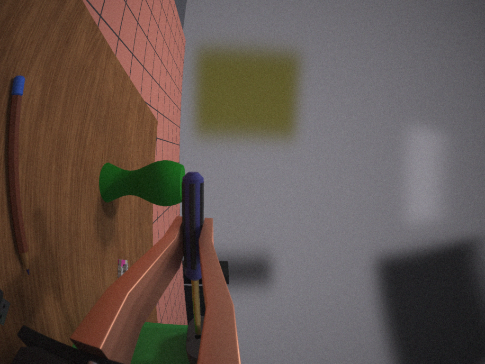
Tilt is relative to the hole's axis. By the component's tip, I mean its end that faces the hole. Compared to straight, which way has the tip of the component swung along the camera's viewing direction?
Toward the camera

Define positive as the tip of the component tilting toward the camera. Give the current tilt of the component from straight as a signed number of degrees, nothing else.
8

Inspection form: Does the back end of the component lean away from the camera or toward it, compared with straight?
The back end leans 8° away from the camera.

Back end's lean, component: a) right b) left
a
